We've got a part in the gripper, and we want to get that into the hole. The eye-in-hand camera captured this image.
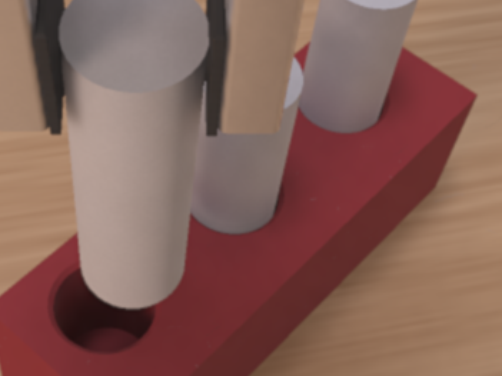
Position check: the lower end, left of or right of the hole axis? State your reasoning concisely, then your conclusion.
Lower end at (132, 262), hole at (104, 303)
Gap along the axis ≈ 16.1 mm
Pushed straight in, it lands at (131, 299)
Its miss has a component of 27.1 px right
Scale that way ≈ 4.37 px/mm
Offset = 27.1 / 4.37 = 6.2 mm
Answer: right
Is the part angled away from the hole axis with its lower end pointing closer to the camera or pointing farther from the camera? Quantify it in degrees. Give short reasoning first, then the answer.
Lower end at (132, 262)
50 mm back along its center line: (133, 131)
If it were straight, that would be at (136, 111)
The difference has a component of 19.8 px closer to the camera
At about 4.48 px/mm, that's 19.8 / 4.48 = 4.4 mm
Its rear end leans asin(4.4 / 50) = 5° that way, so its lower end points farther from the camera
Answer: 5° farther
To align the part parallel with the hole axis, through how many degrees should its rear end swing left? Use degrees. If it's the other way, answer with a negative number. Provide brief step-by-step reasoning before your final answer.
Lower end at (132, 262)
50 mm back along its center line: (133, 131)
If it were straight, that would be at (136, 111)
The difference has a component of 2.7 px left
At about 5.81 px/mm, that's 2.7 / 5.81 = 0.5 mm
Its rear end leans asin(0.5 / 50) = 1° that way, so its lower end points right
Answer: -1
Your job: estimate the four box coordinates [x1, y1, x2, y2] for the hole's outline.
[53, 259, 156, 349]
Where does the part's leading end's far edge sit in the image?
(132, 222)
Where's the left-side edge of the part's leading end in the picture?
(86, 263)
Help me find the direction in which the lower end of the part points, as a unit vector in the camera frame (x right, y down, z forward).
[-0.04, 0.47, 0.88]
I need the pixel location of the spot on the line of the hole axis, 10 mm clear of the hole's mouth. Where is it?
(104, 280)
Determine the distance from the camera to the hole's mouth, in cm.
22.6 cm
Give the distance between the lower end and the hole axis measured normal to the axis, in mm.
6.3
